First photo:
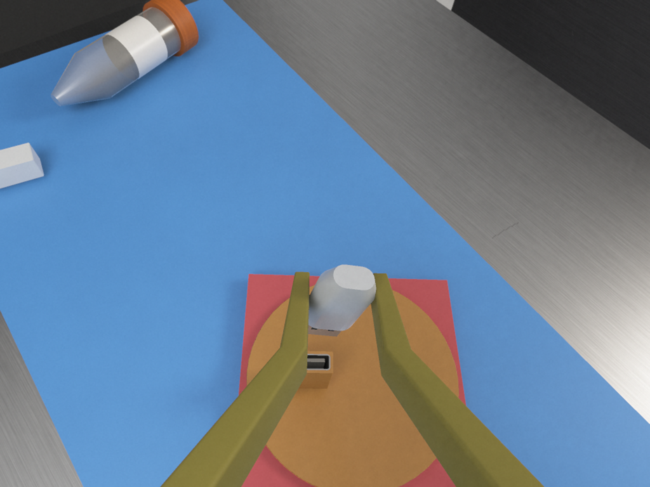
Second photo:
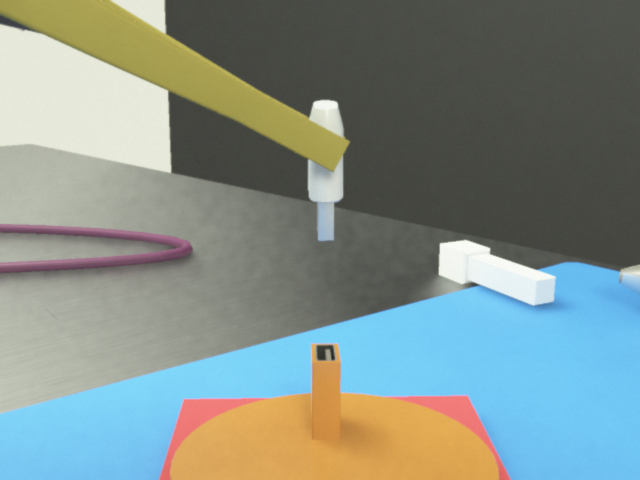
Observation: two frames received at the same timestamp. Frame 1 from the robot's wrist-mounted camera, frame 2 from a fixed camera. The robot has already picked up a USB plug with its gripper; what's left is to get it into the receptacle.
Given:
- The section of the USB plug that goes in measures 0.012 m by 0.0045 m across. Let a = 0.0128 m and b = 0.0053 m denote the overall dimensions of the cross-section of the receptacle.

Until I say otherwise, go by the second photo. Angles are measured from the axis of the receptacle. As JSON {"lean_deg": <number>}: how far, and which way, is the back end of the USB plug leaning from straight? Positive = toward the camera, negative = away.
{"lean_deg": 9}
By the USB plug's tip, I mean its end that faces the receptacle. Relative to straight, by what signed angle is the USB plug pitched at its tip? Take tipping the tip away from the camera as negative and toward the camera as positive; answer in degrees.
-9°
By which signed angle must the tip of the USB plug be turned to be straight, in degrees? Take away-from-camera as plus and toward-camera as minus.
-9°
